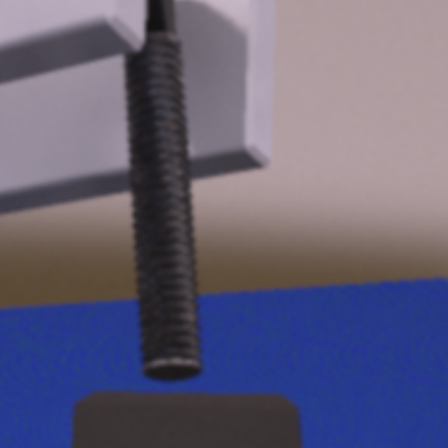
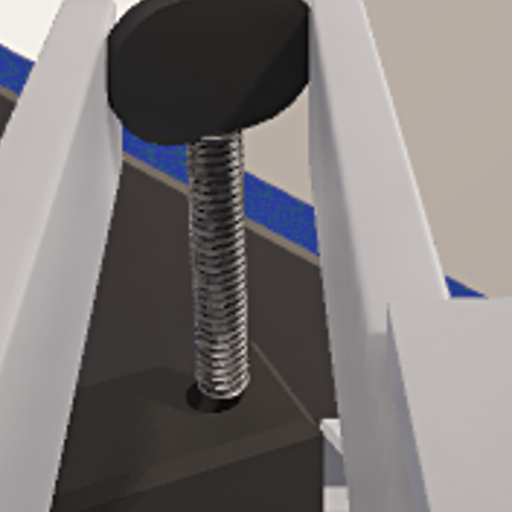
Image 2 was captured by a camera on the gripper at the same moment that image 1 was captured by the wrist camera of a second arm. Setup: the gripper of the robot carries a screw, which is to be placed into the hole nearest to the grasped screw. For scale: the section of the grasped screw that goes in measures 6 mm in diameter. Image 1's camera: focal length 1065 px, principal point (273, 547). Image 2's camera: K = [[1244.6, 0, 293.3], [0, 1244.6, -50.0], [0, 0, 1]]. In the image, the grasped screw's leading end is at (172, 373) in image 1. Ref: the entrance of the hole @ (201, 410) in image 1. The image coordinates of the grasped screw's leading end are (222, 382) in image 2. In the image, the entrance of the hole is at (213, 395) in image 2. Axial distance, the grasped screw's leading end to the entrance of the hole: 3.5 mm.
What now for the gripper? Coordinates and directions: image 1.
Swing the screw's rear end 5.4° to the right and 3.6° nearer to the camera, pivoting on its tip. Move the screw 2.8 mm to the right. Then guide it straight in.
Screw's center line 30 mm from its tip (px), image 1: (154, 76)
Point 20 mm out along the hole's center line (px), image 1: (207, 203)
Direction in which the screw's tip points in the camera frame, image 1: [0.07, 0.99, -0.13]
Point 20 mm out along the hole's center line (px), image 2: (209, 238)
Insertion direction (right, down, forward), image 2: [0.00, 0.96, 0.28]
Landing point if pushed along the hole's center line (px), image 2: (223, 408)
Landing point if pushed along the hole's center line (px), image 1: (171, 410)
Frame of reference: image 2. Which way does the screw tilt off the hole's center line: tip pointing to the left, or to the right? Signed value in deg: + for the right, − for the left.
0.5
